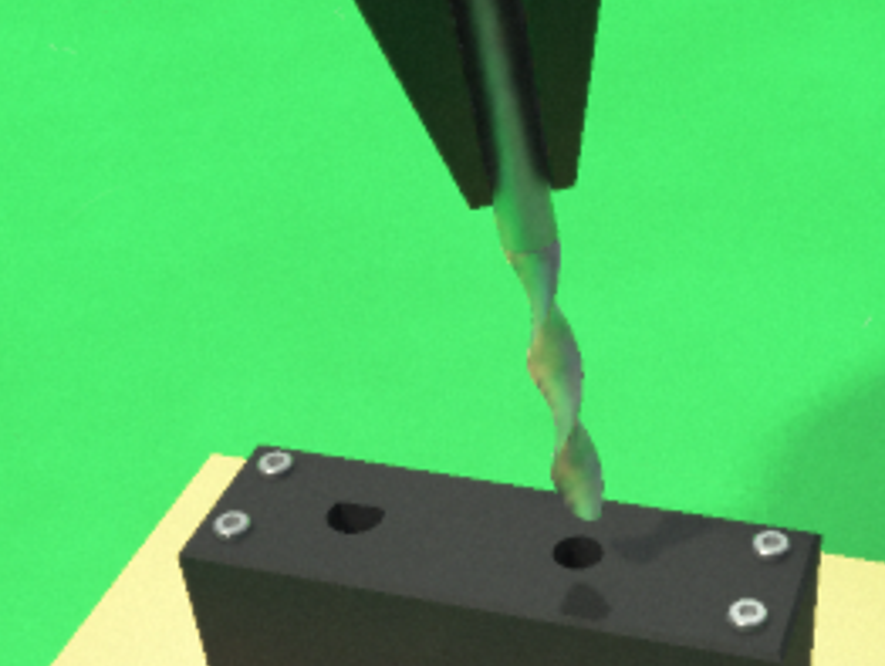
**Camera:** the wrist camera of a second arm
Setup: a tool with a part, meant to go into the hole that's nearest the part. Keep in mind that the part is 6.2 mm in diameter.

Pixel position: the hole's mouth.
(578, 552)
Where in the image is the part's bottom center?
(583, 508)
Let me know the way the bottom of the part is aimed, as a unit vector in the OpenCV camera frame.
[0.14, 0.71, 0.68]
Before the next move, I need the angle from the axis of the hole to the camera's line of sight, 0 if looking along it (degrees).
50 degrees
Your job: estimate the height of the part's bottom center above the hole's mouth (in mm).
9.5 mm
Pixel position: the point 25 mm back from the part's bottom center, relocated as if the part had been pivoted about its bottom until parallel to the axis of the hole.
(574, 328)
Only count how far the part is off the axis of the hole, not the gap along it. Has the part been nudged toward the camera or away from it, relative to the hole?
Toward it
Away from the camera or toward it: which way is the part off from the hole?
toward
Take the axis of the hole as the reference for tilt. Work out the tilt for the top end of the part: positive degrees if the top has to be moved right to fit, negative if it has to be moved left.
+7°
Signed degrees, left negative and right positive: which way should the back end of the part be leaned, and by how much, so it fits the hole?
+7°
